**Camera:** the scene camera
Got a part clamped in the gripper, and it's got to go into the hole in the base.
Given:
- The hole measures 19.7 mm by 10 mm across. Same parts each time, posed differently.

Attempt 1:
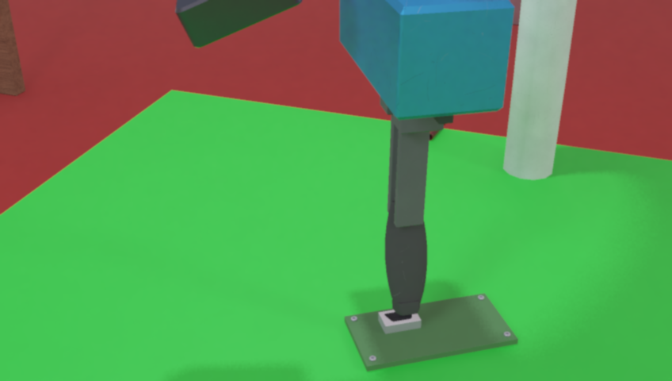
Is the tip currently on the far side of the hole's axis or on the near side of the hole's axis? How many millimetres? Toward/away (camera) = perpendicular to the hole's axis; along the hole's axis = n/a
near side, 11.9 mm

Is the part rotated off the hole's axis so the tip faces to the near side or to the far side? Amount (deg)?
near side, 17 degrees
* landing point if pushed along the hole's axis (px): [407, 327]

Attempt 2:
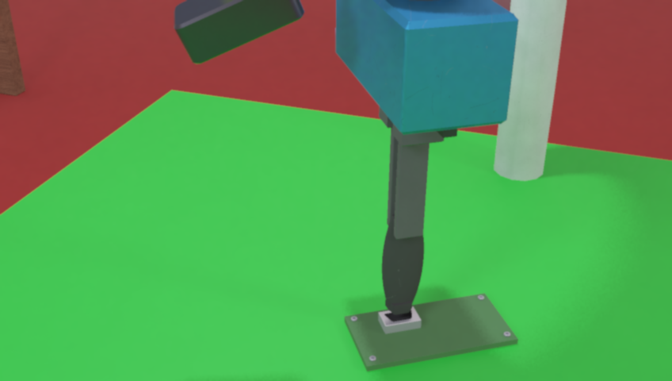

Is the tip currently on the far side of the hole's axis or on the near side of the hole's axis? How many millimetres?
0.0 mm

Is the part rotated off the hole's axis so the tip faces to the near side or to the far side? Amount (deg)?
0 degrees
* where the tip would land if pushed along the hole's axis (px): [399, 315]

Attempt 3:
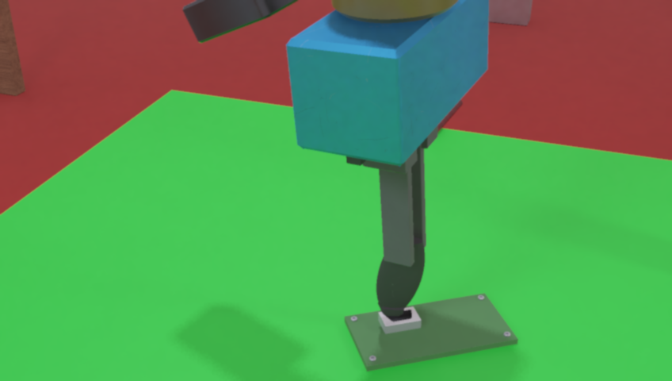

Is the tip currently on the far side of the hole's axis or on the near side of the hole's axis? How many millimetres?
near side, 3.7 mm

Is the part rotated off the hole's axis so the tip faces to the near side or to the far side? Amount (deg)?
far side, 18 degrees
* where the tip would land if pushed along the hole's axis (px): [390, 318]
